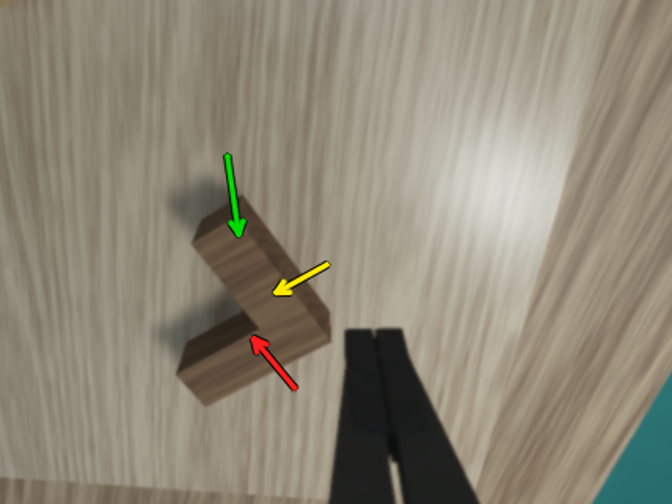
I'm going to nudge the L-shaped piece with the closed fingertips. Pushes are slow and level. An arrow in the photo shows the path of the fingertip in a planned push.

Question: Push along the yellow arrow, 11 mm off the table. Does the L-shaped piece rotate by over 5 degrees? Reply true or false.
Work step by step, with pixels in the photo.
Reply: The push goes from [327, 264] to [275, 292].
In the photo, it goes mostly left.
The center of mass is at [253, 309].
The push's line passes through the center of mass.
Pushing left, through the center of mass, slides it with almost no turn.
Answer: false
